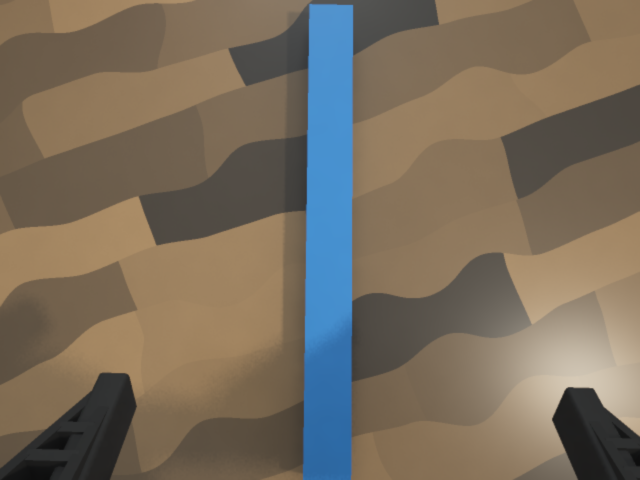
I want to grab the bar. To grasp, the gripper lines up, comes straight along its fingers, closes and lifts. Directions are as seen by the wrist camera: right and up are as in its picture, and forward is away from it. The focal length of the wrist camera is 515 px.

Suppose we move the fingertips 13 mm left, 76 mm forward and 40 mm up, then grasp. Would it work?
Yes.

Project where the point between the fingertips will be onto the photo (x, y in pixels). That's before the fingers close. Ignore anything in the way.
(305, 237)

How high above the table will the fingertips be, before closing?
12 mm

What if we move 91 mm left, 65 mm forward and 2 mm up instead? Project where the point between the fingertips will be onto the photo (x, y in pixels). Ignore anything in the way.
(97, 340)

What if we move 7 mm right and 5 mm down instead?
(373, 418)

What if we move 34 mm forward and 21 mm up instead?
(341, 299)

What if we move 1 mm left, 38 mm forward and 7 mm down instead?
(336, 382)

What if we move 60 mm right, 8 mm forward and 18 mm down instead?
(568, 455)

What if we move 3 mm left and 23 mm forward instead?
(333, 373)

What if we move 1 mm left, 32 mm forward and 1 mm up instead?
(338, 364)
